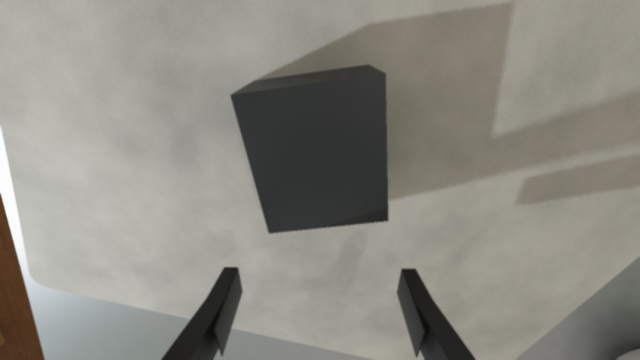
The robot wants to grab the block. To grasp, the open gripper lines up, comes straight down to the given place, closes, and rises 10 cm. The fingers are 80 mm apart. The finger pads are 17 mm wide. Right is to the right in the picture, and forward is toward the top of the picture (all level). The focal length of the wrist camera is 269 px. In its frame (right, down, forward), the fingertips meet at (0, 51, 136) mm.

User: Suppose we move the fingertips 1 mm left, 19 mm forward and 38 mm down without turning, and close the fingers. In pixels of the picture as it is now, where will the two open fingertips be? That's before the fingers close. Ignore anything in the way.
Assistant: (252, 207) and (385, 208)

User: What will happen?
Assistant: A finger catches its edge, and pushes it aside.
